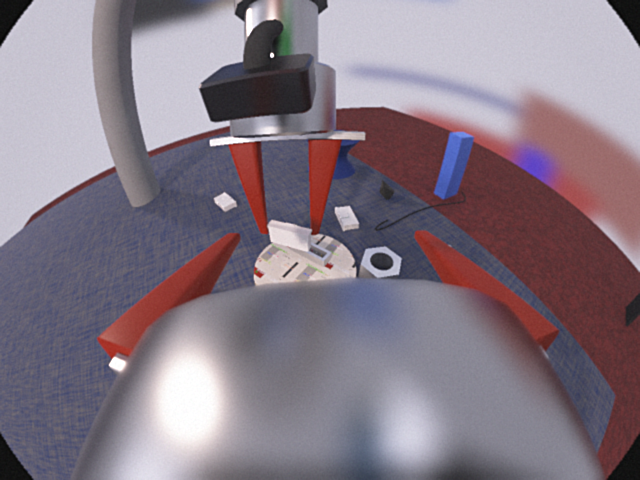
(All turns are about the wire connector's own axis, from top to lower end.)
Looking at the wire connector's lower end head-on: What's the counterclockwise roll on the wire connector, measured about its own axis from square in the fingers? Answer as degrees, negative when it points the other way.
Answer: 17
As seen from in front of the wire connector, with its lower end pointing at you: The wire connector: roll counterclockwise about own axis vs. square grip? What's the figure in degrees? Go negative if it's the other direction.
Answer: 17
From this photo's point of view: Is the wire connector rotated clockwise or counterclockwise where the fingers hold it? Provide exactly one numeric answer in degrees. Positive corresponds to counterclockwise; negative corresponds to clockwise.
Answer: -17
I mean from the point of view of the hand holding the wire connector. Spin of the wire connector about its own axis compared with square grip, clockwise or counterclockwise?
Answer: clockwise
